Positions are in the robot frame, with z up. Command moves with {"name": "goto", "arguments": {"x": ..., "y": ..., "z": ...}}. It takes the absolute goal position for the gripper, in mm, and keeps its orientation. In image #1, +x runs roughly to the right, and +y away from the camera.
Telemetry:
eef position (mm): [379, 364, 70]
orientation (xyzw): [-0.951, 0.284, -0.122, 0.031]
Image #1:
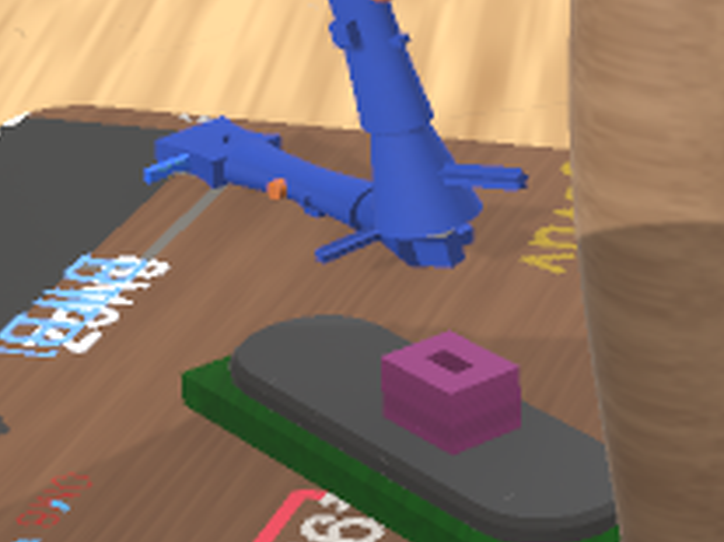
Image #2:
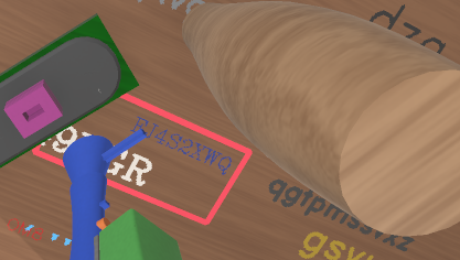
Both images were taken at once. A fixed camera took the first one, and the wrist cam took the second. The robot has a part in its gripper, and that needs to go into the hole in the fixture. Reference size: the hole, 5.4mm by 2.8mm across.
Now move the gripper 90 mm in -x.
{"name": "goto", "arguments": {"x": 289, "y": 364, "z": 70}}
